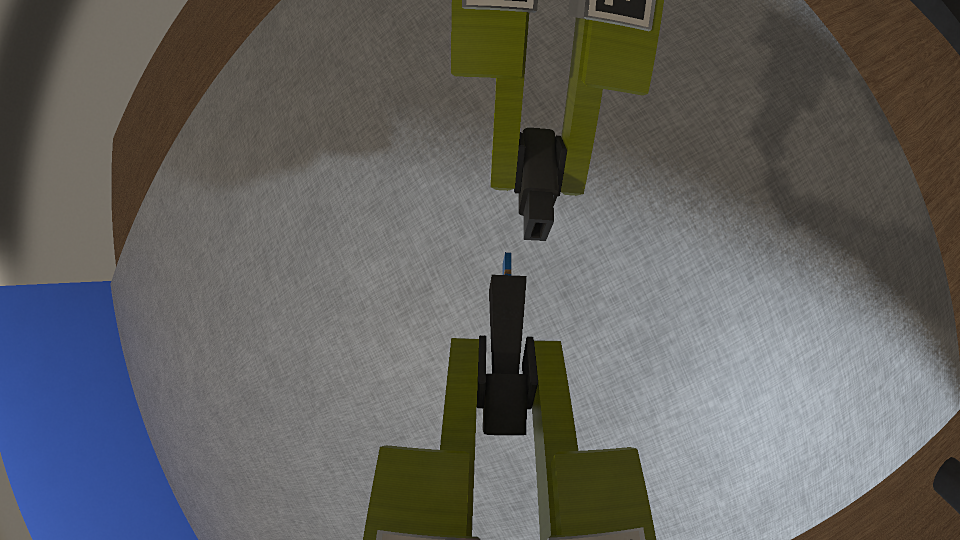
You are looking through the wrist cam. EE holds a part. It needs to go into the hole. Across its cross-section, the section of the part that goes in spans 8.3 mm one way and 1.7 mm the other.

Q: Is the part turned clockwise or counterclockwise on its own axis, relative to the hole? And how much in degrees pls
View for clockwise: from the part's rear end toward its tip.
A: Clockwise, 1 degree
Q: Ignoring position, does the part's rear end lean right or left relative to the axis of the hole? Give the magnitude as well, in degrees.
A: Right, 1 degree
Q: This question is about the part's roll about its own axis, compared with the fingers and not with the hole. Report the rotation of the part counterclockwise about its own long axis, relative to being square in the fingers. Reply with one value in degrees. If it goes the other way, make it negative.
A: -1
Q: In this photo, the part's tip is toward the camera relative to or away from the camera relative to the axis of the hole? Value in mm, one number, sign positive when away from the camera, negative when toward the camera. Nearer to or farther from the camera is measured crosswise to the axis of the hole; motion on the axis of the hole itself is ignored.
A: 3.0
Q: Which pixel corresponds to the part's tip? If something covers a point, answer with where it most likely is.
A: (506, 257)
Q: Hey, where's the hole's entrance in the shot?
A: (537, 230)
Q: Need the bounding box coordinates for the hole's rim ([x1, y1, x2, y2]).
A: [531, 223, 545, 237]
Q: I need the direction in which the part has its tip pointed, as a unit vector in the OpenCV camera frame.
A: [0.03, -0.94, 0.33]
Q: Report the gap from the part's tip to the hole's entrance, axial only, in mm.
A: 7.0 mm
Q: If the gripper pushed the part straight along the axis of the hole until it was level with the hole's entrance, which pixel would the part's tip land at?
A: (507, 234)
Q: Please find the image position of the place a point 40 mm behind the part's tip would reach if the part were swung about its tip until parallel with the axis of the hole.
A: (500, 405)
